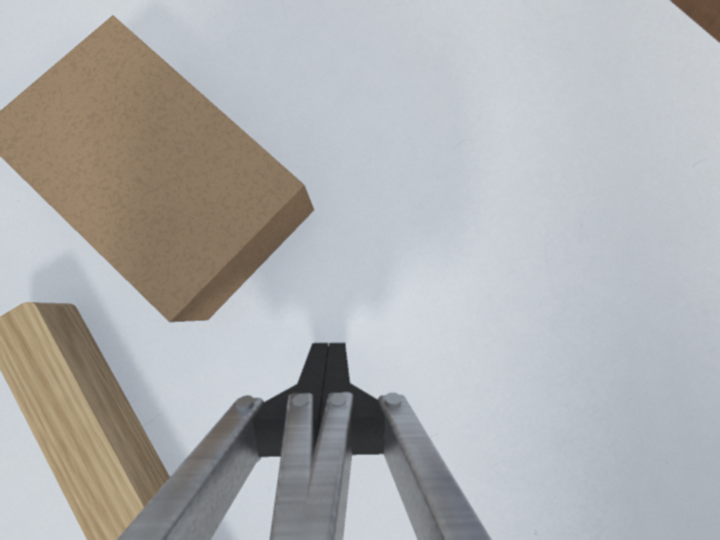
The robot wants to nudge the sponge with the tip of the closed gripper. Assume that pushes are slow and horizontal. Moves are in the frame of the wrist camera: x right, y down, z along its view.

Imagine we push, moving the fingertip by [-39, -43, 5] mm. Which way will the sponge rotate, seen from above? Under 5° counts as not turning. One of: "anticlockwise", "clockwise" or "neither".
neither
